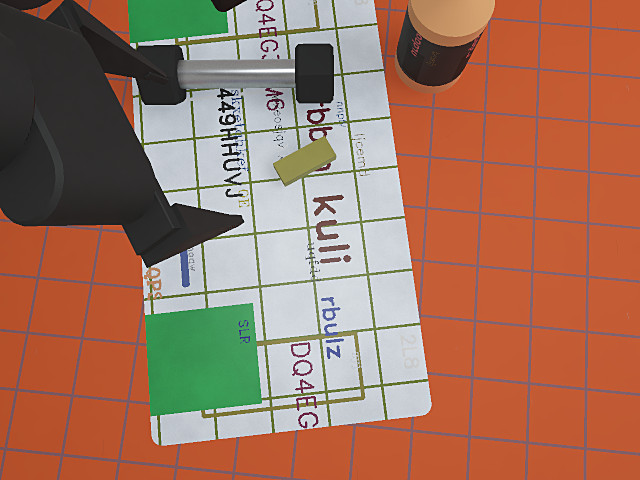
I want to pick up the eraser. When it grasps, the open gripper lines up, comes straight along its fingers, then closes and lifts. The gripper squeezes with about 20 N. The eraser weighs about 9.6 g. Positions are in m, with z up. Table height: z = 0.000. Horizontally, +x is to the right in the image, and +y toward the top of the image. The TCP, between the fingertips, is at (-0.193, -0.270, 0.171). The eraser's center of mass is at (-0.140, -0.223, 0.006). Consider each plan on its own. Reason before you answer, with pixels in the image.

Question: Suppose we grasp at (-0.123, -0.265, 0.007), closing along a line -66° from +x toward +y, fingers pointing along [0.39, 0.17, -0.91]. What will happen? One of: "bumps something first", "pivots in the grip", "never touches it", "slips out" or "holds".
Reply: Open fingertips: (303, 162) and (346, 256)
Their height above the table: 0.007 m
Way in: a finger hits the eraser at (298, 161).
Answer: bumps something first

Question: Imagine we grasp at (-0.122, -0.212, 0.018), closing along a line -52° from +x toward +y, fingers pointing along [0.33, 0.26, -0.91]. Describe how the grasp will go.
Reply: Open fingertips: (293, 105) and (358, 185)
Their height above the table: 0.018 m
Way in: clear.
Between the pads: nothing. They close 0.006 m short of it.
Answer: The fingers miss it, and close on air.

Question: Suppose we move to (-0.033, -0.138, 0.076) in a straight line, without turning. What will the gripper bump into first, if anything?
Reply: Path of the gripper's tip: (202, 148) to (439, 27)
Height above the table: 0.171 m to 0.076 m
Nothing is in the way.
Answer: Nothing

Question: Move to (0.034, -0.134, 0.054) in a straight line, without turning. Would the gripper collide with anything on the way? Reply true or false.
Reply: Path of the gripper's tip: (202, 148) to (517, 38)
Height above the table: 0.171 m to 0.054 m
After 0.200 m, a finger hits the bottle at (412, 13).
Answer: true

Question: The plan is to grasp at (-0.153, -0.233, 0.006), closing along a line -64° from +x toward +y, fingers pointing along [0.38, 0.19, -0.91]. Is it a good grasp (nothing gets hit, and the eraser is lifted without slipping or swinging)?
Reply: Open fingertips: (267, 128) and (312, 218)
Their height above the table: 0.006 m
Way in: clear.
The fingers overlap it by 0.007 m from their tips.
Width at the pads: 0.021 m
Once gripped, the pads press on it about 5° from head-on.
Weight: about 9.6 g
Center of mass: (304, 161)
The pads can hold that.
Answer: Yes.
